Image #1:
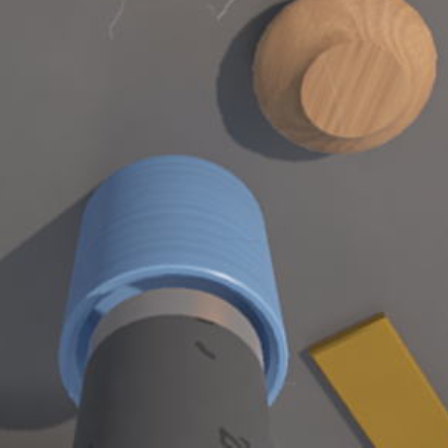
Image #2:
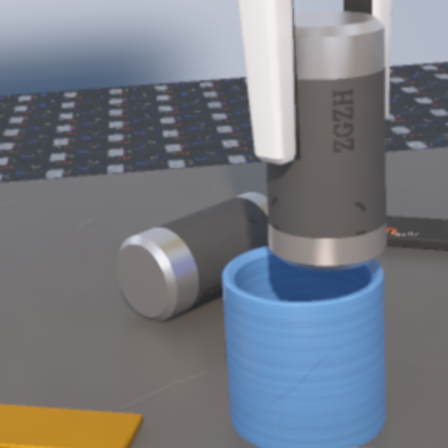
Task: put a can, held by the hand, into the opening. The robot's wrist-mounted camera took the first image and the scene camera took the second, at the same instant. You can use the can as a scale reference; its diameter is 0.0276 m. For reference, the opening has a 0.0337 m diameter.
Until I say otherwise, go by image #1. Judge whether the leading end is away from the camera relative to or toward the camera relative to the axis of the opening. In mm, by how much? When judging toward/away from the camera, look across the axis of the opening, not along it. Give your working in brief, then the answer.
Image #1: leading end at [174, 351], opening at [172, 362]
Image #2: leading end at [327, 252], opening at [302, 270]
Let g be the gap along the axis, d the offset away from image #1's camera, and s the offset to the right in image #1
s ≈ 0.3 mm
In image #1 it looks -1.7 mm out along the axis: 0.65 g + 0.76 d = -1.7
In image #2 it looks 4.3 mm out along the axis: 0.92 g + 0.25 d - 0.3 s = 4.3
Solving: g = 7.0 mm, d = -8.2 mm
Answer: toward, 8.2 mm
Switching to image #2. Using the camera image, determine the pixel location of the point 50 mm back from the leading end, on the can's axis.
[322, 45]
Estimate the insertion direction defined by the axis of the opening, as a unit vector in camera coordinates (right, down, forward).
[0.06, 0.97, 0.25]
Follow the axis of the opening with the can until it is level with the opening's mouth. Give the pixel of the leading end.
[328, 279]
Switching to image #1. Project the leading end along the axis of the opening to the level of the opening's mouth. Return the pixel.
[174, 323]
